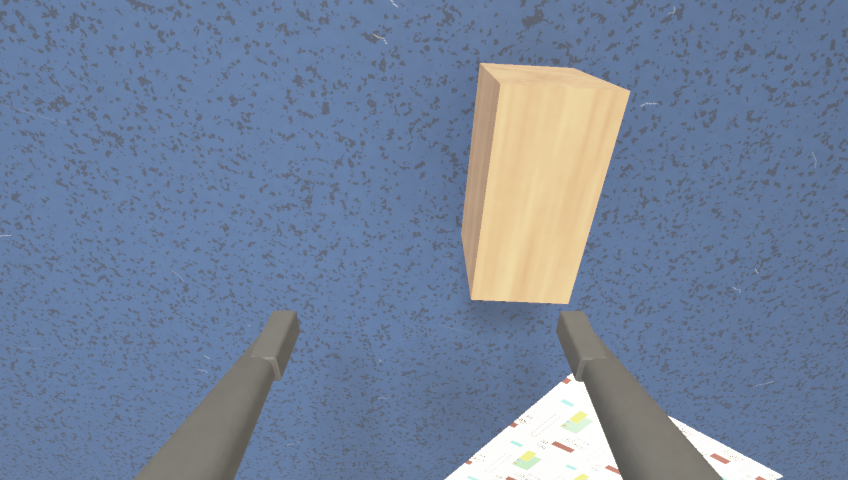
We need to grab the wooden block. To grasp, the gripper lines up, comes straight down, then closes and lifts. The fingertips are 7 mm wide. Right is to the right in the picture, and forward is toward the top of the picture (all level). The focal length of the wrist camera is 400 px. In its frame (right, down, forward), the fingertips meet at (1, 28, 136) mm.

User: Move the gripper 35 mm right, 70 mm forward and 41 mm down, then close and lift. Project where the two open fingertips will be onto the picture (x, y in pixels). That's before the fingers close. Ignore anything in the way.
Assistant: (401, 84) and (659, 83)

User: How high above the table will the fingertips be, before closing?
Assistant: 30 mm

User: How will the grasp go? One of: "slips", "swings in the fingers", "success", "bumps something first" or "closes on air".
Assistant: success
